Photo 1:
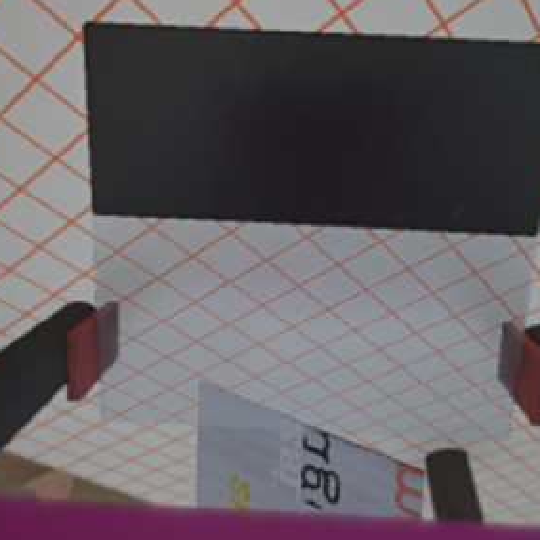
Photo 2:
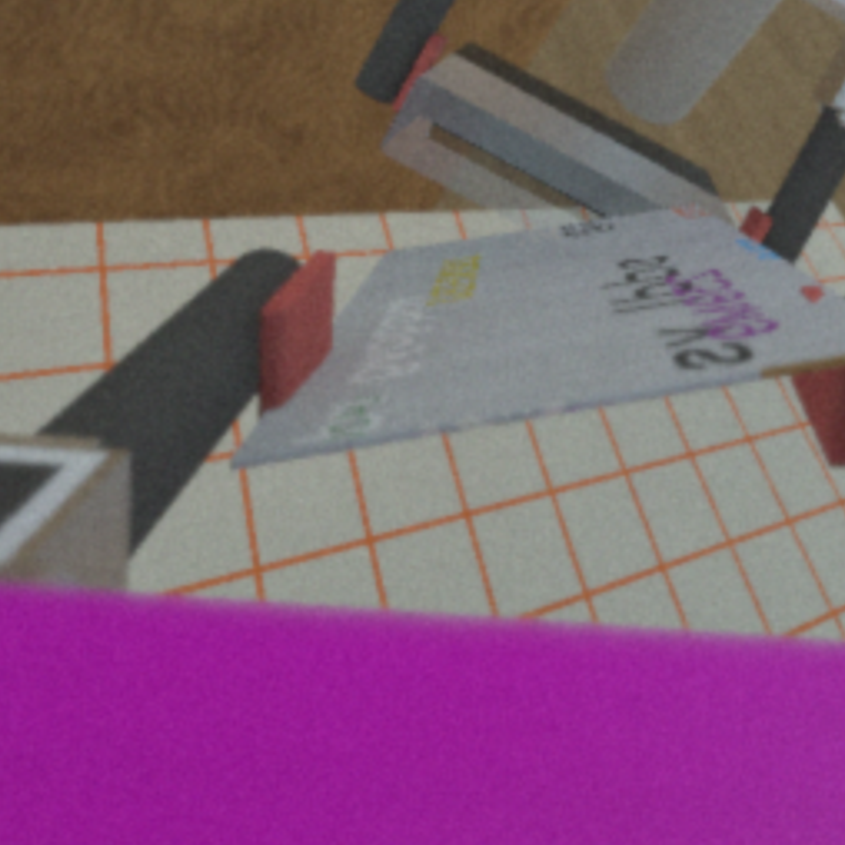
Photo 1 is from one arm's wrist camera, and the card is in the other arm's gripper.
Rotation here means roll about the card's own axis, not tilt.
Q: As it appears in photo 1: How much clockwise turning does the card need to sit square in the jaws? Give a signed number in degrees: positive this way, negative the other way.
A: -12.0
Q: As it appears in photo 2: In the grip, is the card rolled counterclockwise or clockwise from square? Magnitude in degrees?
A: 12.0° counterclockwise
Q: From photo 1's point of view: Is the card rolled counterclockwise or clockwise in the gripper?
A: Clockwise
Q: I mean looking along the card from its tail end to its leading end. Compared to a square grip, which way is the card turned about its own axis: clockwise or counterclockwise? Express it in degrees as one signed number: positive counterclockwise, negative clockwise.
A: +12.0
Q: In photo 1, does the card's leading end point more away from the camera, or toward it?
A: Toward
